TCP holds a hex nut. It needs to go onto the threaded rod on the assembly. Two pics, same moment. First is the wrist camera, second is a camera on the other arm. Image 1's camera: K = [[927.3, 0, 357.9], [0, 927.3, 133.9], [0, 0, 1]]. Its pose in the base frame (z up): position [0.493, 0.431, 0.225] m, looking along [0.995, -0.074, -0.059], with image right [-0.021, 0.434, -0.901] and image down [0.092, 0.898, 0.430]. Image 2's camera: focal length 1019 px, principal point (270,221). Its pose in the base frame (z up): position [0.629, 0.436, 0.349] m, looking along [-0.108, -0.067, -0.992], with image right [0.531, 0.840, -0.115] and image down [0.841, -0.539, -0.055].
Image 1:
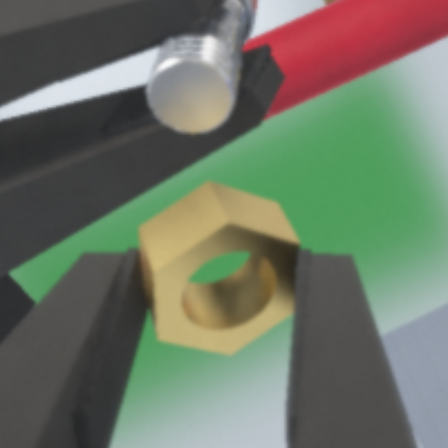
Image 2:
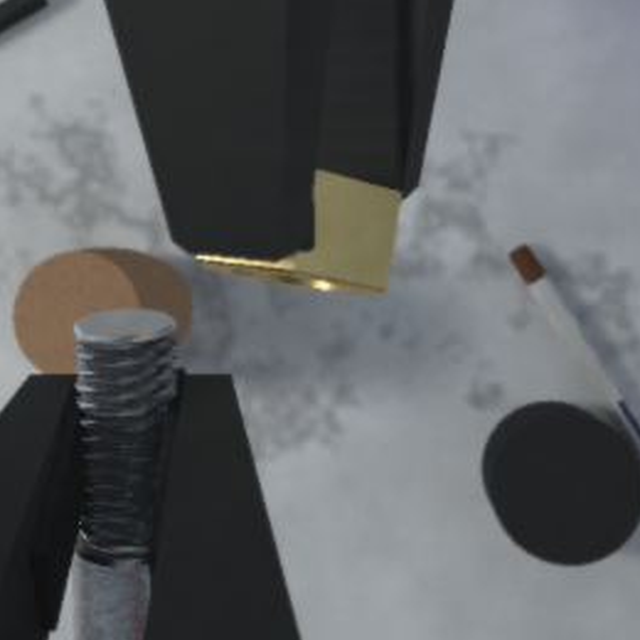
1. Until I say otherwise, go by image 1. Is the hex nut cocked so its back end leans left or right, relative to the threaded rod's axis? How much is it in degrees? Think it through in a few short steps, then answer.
Leading end at (210,246)
10 mm back along its center line: (229,290)
If it were straight, that would be at (202,294)
The difference has a component of 25.6 px right
At about 7.74 px/mm, that's 25.6 / 7.74 = 3.3 mm
Its back end leans asin(3.3 / 10) = 19° that way, so its leading end points left
So: Right, 19 deg
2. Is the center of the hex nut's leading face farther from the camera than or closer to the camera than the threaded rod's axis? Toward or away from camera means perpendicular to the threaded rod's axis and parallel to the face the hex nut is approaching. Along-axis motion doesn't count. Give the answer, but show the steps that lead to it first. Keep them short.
Image 1: leading end at (210,246), threaded rod at (190,97)
Image 2: leading end at (289,280), threaded rod at (124,321)
Let g be the gap along the axis, d the offset away from image 1's camera, and s the offset to the right in image 1
s ≈ 6.6 mm
In image 1 it looks 19.5 mm out along the axis: 0.5 g + 0.87 d - 0.05 s = 19.5
In image 2 it looks 3.6 mm out along the axis: 0.96 g - 0.21 d + 0.18 s = 3.6
Solving: g = 6.7 mm, d = 19.0 mm
So: Farther
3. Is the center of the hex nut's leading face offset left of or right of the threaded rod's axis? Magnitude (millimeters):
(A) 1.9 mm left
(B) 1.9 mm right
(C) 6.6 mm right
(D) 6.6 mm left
C
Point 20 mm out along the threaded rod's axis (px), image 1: (169,180)
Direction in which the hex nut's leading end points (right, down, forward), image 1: [-0.37, -0.49, 0.79]
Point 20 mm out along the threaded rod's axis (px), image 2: (119,146)
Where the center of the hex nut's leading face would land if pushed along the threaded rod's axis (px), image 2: (289,342)
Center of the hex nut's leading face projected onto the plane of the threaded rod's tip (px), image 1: (215,217)
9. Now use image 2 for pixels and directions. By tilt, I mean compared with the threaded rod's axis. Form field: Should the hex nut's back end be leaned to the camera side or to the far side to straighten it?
The back end should be leaned 17° to the camera side.
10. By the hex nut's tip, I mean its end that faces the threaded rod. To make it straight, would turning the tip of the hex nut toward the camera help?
No
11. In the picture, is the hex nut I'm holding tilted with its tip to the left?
Yes
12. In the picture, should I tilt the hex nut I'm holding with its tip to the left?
No
